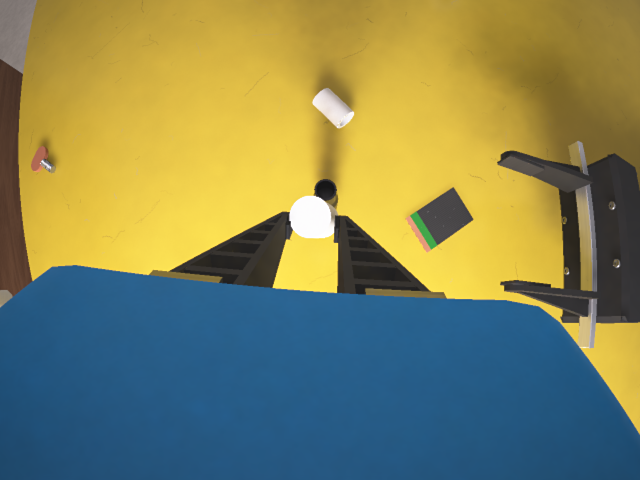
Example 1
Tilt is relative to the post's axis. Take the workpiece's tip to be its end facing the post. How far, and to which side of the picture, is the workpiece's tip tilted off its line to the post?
9° to the right
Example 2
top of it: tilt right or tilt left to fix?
right
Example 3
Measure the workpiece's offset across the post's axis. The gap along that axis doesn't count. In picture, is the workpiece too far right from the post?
No
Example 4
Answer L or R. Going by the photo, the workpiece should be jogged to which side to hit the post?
R
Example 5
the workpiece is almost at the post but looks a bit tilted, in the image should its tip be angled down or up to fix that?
its tip should be angled down.
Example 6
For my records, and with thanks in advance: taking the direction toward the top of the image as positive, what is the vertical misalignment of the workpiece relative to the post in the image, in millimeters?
-16.9 mm
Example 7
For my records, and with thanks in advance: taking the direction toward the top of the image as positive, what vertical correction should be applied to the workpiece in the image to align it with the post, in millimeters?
+16.9 mm
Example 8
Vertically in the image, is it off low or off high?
Low
